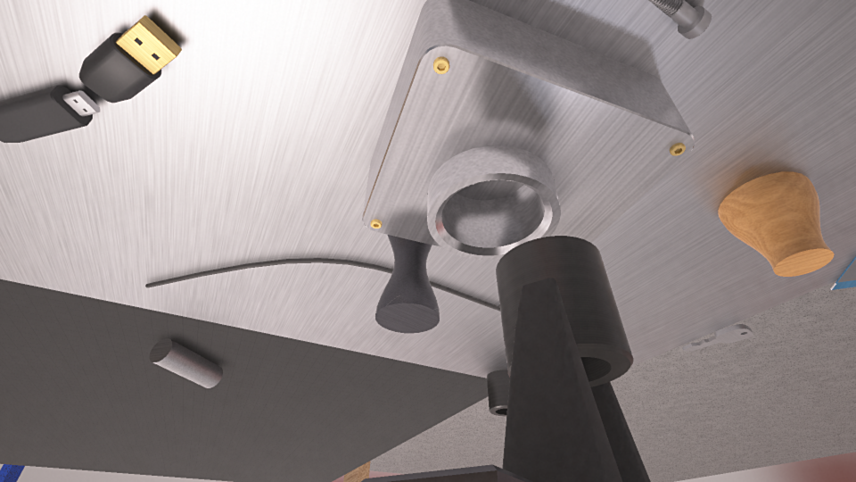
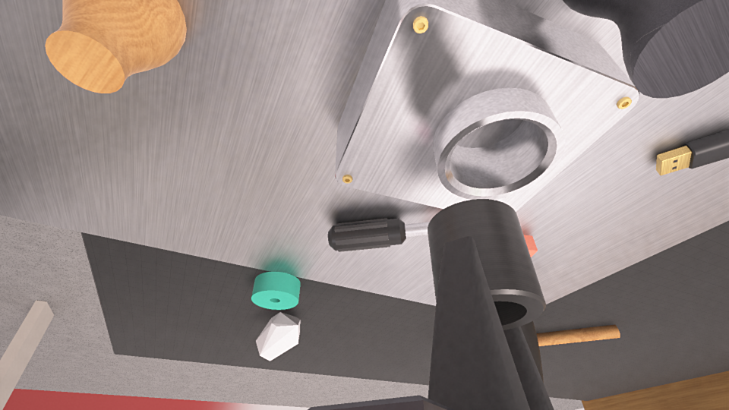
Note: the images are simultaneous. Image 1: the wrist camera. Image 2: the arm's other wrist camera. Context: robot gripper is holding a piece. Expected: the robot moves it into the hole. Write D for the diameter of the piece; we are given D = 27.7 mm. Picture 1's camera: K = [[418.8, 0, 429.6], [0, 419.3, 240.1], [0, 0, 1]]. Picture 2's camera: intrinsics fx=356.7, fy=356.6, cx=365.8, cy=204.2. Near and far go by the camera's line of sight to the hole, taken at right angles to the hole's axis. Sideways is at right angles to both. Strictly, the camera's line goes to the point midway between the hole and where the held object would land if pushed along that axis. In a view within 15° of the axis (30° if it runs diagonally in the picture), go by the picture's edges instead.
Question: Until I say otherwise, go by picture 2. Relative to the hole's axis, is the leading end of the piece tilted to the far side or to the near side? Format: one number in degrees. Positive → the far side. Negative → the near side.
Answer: 1
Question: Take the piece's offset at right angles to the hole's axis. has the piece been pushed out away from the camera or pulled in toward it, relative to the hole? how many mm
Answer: pushed out away from the camera, 1 mm
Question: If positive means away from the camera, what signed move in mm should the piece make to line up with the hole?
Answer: -1 mm
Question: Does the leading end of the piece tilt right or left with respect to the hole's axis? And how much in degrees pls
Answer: right, 1°
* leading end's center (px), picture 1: (547, 267)
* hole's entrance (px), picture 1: (493, 221)
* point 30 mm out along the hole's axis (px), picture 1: (501, 306)
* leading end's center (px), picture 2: (471, 226)
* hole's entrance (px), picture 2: (499, 161)
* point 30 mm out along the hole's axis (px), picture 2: (524, 235)
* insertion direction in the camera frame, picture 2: [-0.01, -0.78, 0.62]
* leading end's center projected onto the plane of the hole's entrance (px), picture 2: (459, 176)
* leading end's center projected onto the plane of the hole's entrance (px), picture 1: (535, 207)
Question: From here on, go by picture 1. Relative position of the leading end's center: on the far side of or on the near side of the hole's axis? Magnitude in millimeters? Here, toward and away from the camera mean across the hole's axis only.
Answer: near side, 4 mm
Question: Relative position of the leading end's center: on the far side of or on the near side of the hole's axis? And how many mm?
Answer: near side, 4 mm
